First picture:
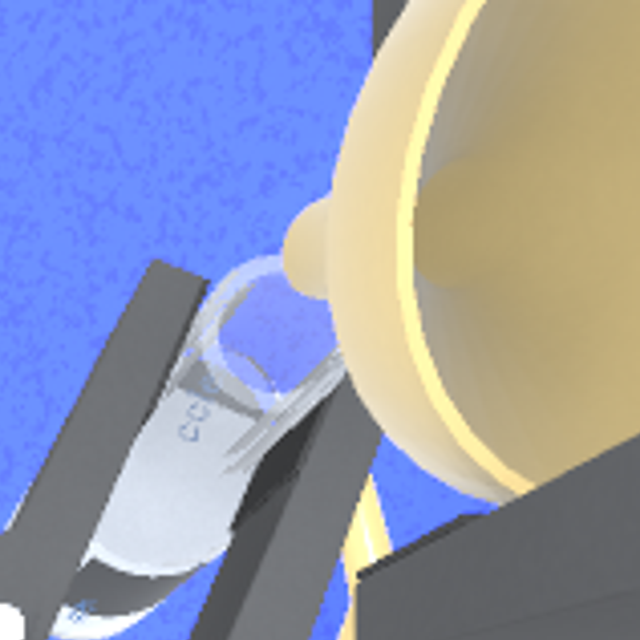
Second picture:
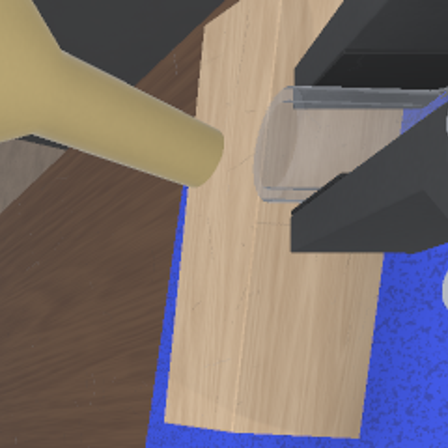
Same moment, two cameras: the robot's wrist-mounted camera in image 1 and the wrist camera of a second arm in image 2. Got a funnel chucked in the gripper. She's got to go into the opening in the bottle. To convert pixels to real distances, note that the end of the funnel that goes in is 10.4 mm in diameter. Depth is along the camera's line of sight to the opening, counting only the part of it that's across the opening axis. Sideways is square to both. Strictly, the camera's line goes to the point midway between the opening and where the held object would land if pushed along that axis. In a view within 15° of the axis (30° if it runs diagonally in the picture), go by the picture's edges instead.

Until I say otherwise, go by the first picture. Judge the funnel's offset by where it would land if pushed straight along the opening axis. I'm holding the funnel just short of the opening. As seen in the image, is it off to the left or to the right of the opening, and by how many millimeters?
To the right, 1.1 mm
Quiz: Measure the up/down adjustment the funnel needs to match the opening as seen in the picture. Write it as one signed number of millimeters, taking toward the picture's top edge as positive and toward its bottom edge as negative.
-3.7 mm
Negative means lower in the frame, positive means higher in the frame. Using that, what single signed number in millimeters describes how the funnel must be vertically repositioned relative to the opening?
-3.7 mm
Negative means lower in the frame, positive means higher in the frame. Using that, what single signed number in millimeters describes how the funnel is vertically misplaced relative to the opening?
+3.7 mm
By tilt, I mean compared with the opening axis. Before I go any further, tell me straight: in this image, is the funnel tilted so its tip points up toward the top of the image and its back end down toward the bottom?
Yes
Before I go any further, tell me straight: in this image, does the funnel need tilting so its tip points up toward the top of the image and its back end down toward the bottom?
No
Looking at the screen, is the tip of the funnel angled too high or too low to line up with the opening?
Too high
